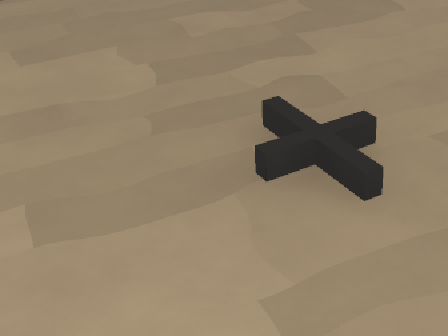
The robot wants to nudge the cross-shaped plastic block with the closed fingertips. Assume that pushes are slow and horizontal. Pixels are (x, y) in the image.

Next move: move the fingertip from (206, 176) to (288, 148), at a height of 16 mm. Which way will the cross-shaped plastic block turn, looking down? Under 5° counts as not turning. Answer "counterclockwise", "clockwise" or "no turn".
no turn
